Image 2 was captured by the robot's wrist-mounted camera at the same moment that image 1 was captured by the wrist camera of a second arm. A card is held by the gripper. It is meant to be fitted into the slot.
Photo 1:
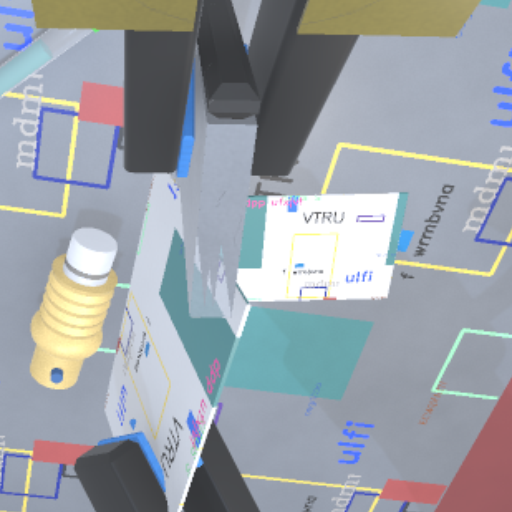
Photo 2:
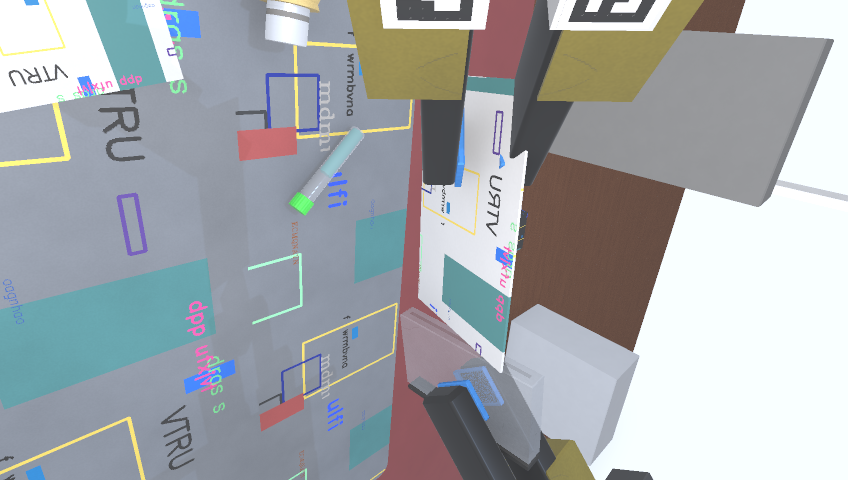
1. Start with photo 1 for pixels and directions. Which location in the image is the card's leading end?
(198, 220)
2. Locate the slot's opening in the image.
(199, 220)
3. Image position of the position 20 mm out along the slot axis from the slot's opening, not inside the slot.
(192, 299)
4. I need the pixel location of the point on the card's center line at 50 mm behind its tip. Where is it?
(153, 390)
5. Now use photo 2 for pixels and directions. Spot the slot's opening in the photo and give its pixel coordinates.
(464, 341)
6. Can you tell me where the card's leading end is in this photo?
(454, 330)
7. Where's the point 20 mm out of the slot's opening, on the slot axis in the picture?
(462, 294)
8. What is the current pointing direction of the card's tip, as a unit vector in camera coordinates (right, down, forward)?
[-0.03, 0.93, 0.36]
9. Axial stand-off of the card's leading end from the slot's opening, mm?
2.7 mm
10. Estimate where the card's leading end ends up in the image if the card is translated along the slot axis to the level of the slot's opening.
(455, 336)
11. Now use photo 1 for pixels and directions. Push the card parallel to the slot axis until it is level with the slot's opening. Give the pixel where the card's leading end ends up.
(199, 209)
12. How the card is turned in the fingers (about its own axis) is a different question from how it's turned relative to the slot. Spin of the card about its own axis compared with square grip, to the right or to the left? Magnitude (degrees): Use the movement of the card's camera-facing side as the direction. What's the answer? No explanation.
Left, 30°
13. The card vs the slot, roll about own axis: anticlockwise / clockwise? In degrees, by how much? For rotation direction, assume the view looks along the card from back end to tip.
Clockwise, 17°
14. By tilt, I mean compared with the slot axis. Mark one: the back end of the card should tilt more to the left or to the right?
right
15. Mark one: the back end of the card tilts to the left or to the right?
left
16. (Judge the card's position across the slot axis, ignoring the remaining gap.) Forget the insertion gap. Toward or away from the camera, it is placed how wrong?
Too far away from the camera
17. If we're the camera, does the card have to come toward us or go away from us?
toward us
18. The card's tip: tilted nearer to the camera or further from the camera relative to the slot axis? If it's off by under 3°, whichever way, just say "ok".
ok
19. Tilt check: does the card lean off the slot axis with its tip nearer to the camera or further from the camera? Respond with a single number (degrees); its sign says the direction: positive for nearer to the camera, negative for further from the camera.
-1
